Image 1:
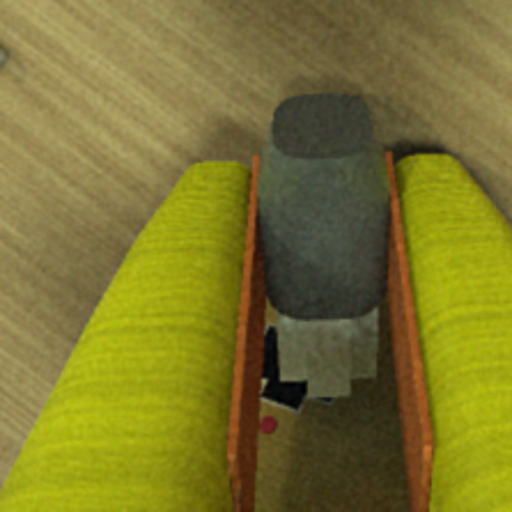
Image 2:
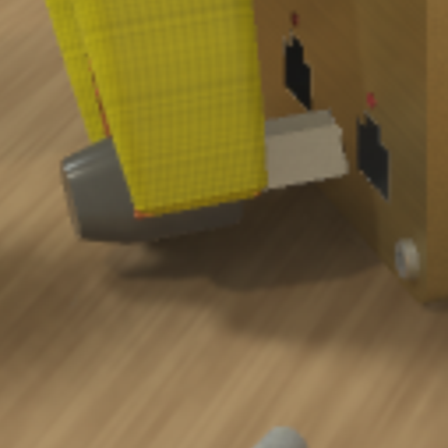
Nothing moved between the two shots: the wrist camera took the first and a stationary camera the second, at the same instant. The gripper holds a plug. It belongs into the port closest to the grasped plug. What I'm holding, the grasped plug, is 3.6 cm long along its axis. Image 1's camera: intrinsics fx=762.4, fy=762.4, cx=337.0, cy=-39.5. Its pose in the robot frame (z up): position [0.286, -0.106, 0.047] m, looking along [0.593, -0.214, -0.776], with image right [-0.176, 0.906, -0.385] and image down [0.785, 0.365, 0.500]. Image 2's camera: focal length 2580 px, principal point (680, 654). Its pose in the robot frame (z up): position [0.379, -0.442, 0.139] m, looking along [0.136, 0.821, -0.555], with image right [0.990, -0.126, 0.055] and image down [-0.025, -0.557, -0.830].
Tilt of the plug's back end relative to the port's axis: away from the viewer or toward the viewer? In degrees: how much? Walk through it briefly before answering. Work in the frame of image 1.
Leading end at (328, 355)
30 mm back along its center line: (323, 171)
If it were straight, that would be at (291, 183)
The difference has a component of 5.3 px away from the viewer
At about 6.88 px/mm, that's 5.3 / 6.88 = 0.8 mm
Its back end leans asin(0.8 / 30) = 2° that way, so its leading end points toward the viewer
=> 2 degrees away
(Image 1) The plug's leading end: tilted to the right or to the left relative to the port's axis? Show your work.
Leading end at (328, 355)
30 mm back along its center line: (323, 171)
If it were straight, that would be at (291, 183)
The difference has a component of 33.9 px to the right
At about 9.47 px/mm, that's 33.9 / 9.47 = 3.6 mm
Its back end leans asin(3.6 / 30) = 7° that way, so its leading end points to the left
=> Left
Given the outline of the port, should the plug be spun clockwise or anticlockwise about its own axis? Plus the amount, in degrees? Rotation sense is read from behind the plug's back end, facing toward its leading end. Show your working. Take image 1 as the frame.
Across its leading end, its midline runs from (281, 357) to (374, 354)
Matched to the port, that would run from (286, 339) to (371, 372)
So it's rolled about 25° anticlockwise
=> 25 degrees clockwise
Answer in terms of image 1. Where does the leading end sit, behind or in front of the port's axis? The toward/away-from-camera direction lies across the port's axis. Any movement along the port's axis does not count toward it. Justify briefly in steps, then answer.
Image 1: leading end at (328, 355), port at (298, 361)
Image 2: leading end at (336, 150), port at (373, 160)
Let g be the gap along the axis, d the offset away from image 1's camera, and s the offset to the right in image 1
s ≈ 3.8 mm
In image 1 it looks -0.4 mm out along the axis: 0.55 g + 0.83 d - 0.03 s = -0.4
In image 2 it looks 4.8 mm out along the axis: 0.95 g - 0.06 d + 0.31 s = 4.8
Solving: g = 3.6 mm, d = -2.8 mm
=> In front
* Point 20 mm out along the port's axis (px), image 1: (273, 258)
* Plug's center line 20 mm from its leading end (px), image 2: (191, 177)
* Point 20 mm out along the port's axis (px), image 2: (230, 179)
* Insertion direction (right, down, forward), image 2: [0.90, -0.20, 0.39]
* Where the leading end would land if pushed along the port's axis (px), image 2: (361, 147)
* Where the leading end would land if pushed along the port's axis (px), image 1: (331, 373)
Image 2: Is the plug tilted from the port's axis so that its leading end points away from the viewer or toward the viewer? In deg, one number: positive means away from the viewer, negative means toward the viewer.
-6
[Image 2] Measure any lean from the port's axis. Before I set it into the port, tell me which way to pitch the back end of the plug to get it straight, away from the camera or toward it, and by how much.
Toward the camera by 6°
